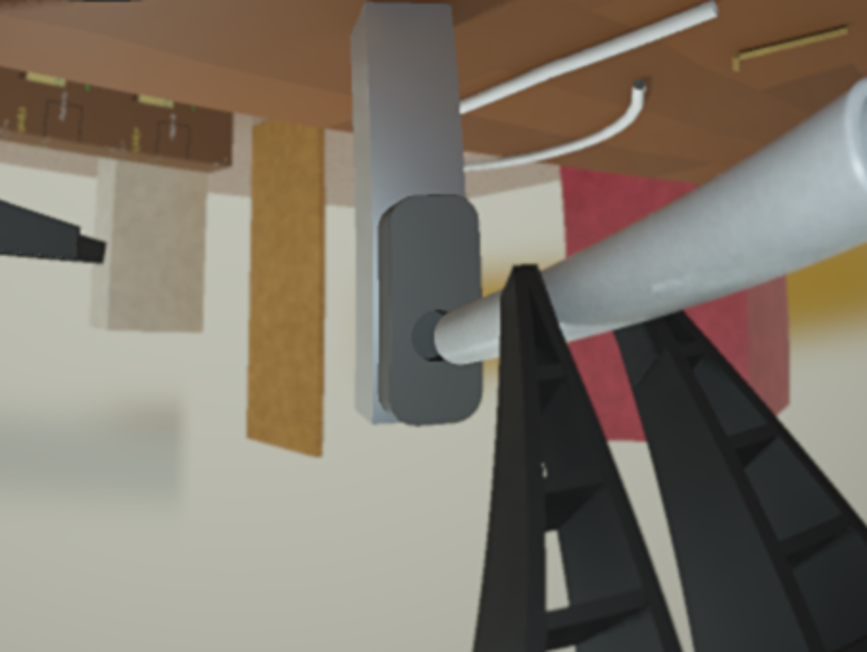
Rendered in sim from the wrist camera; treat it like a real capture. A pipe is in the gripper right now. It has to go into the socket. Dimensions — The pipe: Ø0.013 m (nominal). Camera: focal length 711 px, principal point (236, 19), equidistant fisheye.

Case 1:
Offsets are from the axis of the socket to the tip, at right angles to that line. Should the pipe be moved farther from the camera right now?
No
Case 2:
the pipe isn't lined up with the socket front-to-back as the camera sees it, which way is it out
back, away from the camera
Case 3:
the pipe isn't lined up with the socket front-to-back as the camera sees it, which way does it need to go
forward, toward the camera
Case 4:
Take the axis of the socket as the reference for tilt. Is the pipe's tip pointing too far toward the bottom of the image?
Yes
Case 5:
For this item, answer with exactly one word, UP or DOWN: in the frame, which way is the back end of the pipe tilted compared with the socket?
UP
